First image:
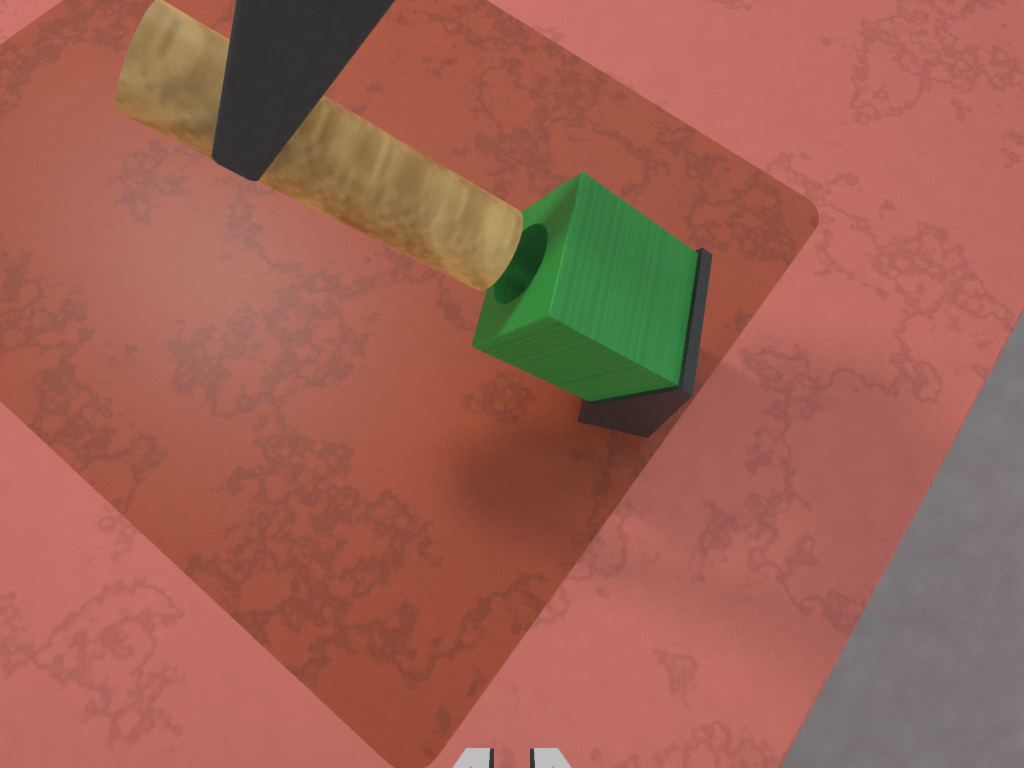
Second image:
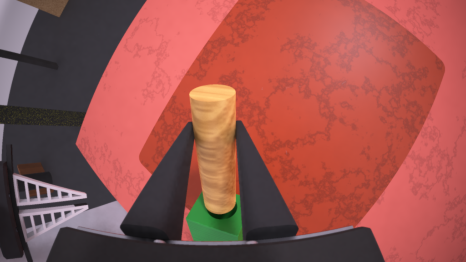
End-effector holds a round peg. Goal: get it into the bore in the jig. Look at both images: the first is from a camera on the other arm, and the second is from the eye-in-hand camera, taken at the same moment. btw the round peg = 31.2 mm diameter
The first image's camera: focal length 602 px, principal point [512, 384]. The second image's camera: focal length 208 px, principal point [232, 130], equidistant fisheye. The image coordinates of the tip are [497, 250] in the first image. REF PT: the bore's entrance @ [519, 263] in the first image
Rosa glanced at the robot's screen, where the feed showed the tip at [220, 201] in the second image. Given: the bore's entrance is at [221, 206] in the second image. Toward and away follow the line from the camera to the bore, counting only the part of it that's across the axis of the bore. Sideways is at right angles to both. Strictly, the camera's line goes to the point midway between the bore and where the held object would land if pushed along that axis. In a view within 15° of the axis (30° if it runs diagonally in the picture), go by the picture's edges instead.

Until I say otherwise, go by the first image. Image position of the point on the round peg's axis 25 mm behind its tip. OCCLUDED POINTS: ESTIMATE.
[435, 216]

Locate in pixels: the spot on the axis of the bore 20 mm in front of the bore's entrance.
[473, 237]

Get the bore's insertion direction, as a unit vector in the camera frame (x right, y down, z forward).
[0.80, 0.36, 0.48]

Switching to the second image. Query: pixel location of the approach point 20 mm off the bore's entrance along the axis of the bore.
[220, 194]

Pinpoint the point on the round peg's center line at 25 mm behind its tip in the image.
[218, 184]

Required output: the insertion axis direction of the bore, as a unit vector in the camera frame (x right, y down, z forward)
[0.01, 0.83, 0.56]

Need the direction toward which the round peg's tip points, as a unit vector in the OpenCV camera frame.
[0.01, 0.84, 0.54]

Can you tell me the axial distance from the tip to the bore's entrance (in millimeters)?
10.9

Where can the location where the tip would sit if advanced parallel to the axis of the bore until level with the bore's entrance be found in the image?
[220, 207]

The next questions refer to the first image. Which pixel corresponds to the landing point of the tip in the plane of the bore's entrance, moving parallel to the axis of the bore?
[521, 264]

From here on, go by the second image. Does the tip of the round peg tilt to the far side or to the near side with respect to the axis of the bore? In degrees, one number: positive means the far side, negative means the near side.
-2

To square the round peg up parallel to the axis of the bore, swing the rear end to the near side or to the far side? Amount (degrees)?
2° to the near side

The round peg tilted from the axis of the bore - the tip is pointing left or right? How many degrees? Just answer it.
0°

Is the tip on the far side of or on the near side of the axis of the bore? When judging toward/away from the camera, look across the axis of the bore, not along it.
near side

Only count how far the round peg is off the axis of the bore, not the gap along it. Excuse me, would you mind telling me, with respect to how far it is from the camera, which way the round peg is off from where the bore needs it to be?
Too near the camera
